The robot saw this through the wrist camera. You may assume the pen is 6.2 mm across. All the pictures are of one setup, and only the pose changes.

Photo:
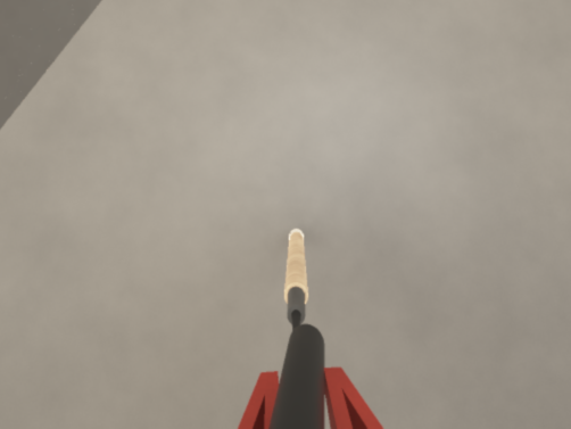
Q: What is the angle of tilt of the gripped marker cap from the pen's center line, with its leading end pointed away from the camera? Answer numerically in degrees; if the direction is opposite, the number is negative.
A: 4
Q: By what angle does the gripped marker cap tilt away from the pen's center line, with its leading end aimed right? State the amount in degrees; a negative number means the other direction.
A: 5
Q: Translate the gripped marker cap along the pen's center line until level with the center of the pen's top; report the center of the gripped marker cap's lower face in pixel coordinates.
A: [306, 332]

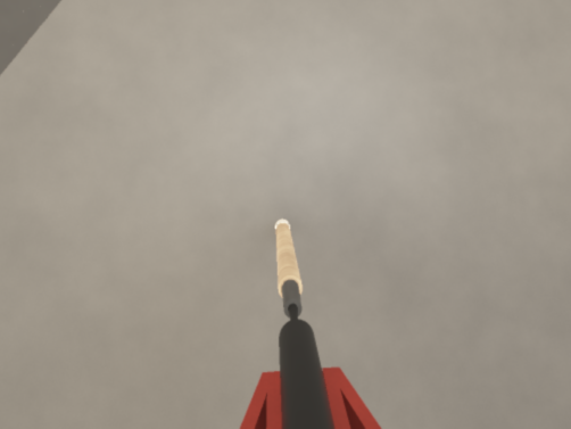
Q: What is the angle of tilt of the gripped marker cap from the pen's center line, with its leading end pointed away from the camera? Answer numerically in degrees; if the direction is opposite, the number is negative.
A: 0
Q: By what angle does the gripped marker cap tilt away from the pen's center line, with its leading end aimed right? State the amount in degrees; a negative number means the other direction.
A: 0
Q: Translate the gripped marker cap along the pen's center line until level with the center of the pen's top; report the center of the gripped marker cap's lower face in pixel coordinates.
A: [295, 325]

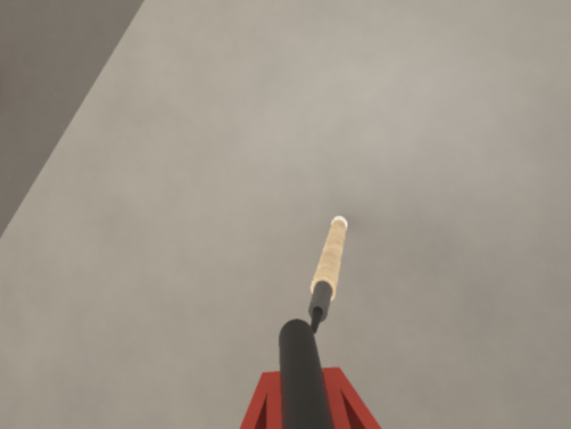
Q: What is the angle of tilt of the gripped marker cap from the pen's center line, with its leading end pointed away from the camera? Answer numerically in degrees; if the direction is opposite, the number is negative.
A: 6
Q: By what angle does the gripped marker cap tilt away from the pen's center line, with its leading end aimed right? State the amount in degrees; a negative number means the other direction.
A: -14
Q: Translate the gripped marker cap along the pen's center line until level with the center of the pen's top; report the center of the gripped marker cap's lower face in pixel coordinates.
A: [298, 331]

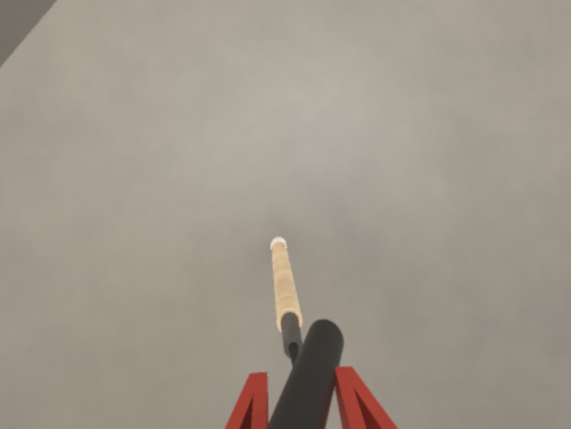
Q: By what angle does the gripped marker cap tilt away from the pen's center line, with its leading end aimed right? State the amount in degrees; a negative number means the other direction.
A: 20
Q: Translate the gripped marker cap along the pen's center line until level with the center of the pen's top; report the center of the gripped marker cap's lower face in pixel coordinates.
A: [324, 333]

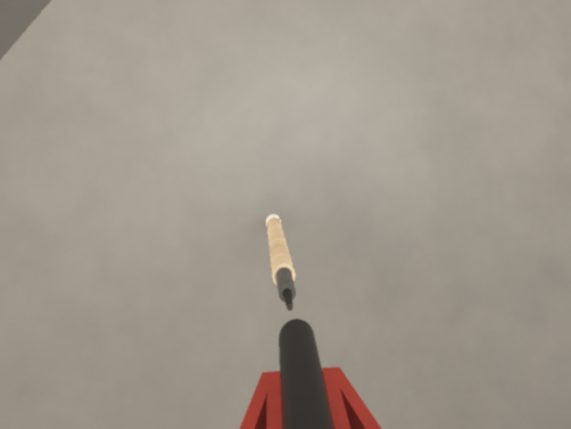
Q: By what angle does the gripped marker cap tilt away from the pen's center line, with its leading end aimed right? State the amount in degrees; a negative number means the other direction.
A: 2
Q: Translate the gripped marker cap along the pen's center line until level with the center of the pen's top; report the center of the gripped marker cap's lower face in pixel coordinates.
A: [292, 314]

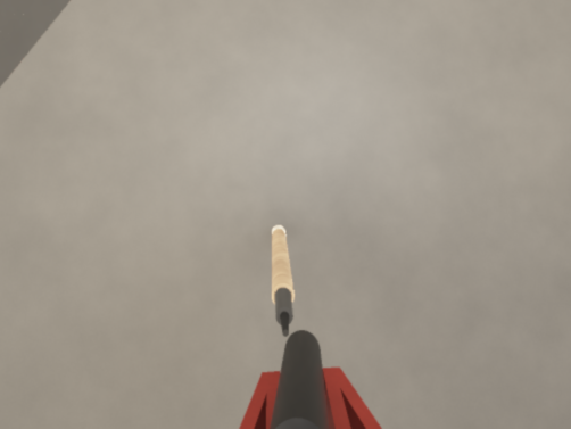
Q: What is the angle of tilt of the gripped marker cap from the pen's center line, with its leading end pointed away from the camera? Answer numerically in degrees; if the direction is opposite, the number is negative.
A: 14
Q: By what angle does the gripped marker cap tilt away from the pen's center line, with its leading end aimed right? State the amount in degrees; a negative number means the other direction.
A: 4
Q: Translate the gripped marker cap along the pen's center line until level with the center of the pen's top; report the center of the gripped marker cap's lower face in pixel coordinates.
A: [298, 326]

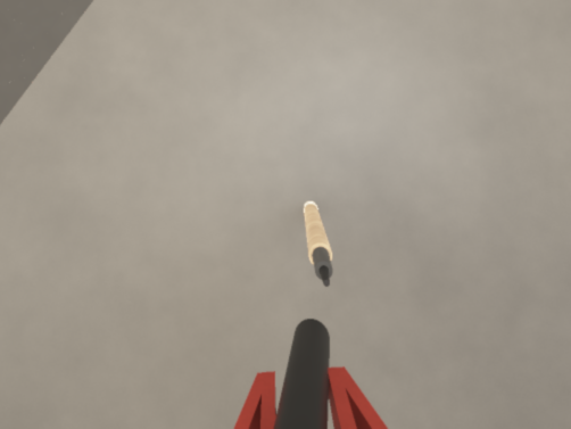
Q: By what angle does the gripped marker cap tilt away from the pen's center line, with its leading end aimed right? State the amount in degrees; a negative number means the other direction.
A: 7
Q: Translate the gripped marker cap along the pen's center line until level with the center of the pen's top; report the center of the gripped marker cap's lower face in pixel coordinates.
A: [310, 323]

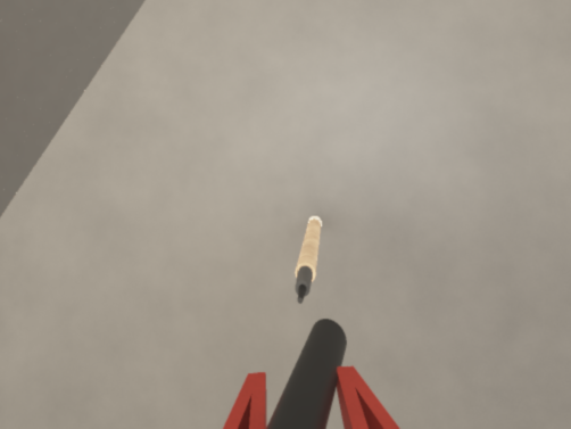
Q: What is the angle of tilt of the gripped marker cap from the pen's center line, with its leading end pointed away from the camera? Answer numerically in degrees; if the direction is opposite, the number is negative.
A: -2
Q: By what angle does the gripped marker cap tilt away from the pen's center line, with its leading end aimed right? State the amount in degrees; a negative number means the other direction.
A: 11
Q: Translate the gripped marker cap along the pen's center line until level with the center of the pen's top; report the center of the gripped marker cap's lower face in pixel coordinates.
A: [328, 291]
